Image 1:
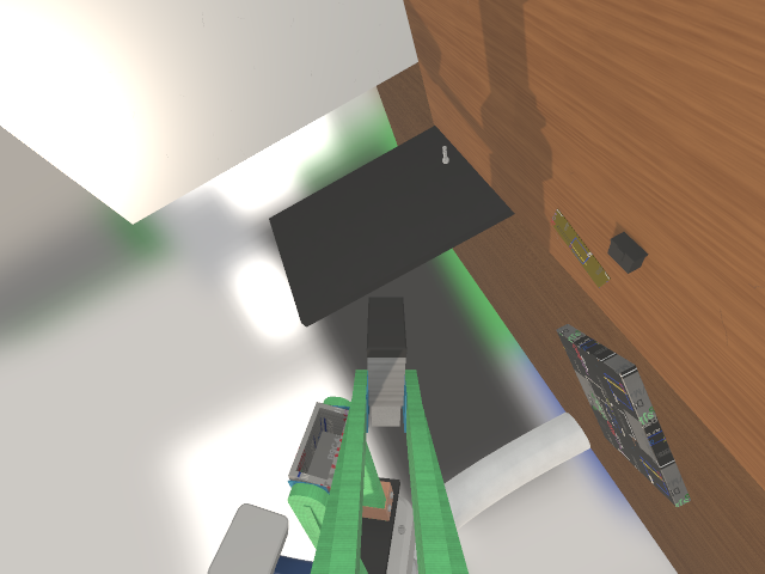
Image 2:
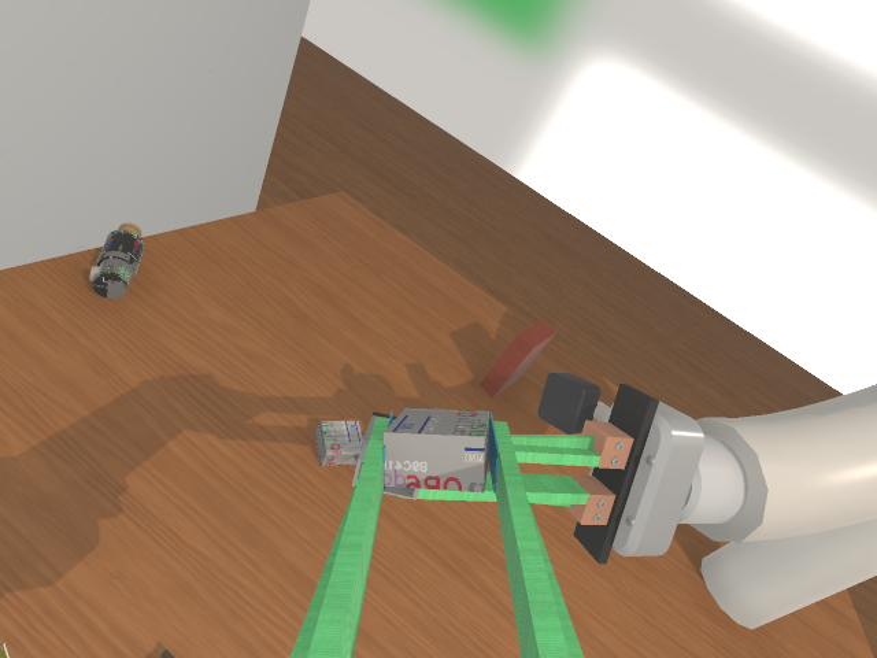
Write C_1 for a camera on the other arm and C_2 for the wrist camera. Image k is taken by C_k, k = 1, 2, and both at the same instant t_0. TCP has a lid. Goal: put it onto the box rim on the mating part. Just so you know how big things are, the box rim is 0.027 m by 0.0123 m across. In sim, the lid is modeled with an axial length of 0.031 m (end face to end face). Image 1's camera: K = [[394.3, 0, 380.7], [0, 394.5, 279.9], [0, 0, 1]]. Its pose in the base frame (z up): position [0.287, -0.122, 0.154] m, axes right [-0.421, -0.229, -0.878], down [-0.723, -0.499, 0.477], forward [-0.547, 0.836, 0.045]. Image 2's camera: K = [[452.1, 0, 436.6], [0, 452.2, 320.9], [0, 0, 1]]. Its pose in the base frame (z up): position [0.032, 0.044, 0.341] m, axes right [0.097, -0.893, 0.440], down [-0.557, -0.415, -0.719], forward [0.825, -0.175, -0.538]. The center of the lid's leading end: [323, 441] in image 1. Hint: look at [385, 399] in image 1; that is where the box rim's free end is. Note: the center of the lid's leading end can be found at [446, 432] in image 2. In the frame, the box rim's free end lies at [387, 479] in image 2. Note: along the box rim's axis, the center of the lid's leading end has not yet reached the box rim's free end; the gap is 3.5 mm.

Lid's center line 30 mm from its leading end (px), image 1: [325, 465]
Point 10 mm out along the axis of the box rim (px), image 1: [385, 412]
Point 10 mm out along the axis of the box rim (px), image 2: [384, 493]
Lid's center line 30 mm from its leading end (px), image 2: [434, 460]
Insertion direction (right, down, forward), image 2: [0.01, -0.17, 0.99]
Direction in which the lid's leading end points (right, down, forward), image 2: [0.16, -0.07, 0.99]
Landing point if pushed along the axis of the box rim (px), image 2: [446, 428]
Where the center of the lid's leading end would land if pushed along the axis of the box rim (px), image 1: [322, 437]

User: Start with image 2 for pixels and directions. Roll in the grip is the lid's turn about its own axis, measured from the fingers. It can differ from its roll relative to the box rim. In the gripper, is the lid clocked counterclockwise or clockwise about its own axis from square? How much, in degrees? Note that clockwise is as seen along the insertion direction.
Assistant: Counterclockwise, 2°

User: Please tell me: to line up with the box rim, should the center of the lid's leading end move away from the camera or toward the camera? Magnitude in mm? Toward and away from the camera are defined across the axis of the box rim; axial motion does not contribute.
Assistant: Away, 24.8 mm

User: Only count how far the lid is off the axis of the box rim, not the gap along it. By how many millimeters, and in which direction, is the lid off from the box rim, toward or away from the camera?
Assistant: 24.8 mm toward the camera

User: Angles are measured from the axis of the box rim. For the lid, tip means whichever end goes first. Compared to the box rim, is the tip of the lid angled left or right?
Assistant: Right.

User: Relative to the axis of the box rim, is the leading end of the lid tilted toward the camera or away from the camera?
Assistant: Away

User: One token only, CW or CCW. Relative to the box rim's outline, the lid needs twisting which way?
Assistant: CW

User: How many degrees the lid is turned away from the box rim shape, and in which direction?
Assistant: 14° counterclockwise
